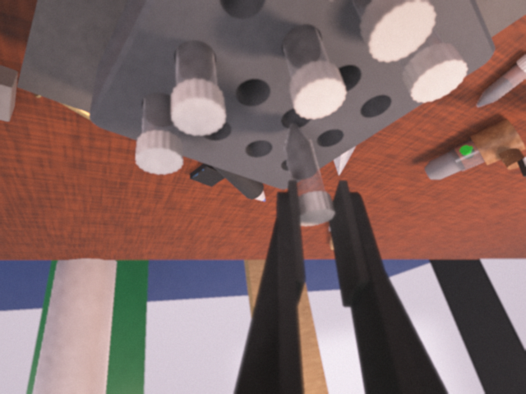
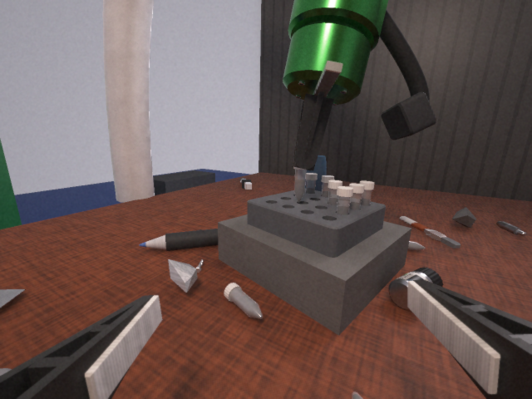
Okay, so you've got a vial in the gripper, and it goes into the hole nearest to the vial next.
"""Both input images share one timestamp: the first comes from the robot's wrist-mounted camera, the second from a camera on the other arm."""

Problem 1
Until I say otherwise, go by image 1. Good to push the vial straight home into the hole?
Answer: No. Shift the vial 1.8 mm right and 3.0 mm toward the camera. Then guide it straight in.
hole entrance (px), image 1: (296,118)
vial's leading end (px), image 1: (292,125)
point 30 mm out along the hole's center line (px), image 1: (315,192)
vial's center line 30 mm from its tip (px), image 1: (310,198)
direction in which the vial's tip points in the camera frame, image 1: [-0.14, -0.88, 0.46]
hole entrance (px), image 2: (302,202)
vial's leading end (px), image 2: (298,202)
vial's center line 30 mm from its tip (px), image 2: (300,169)
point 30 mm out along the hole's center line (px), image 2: (304,170)
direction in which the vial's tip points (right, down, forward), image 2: [-0.02, 0.97, 0.25]
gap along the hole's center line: 0.2 mm
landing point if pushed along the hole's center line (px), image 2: (298,202)
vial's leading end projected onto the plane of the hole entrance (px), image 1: (292,125)
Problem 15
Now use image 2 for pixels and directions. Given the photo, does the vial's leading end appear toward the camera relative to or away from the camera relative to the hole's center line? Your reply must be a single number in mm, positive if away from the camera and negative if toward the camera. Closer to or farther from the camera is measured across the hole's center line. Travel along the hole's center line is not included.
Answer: 0.7
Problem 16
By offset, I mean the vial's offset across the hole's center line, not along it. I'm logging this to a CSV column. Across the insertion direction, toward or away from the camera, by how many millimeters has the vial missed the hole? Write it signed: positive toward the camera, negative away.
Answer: -0.7
